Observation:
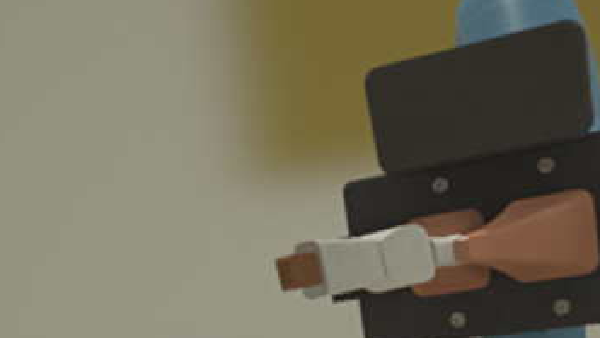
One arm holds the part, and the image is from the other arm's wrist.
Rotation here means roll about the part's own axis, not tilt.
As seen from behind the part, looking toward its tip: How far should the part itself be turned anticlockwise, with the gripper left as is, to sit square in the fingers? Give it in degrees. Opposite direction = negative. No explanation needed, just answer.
+4

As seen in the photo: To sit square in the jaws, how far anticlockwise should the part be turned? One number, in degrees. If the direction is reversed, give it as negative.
-4
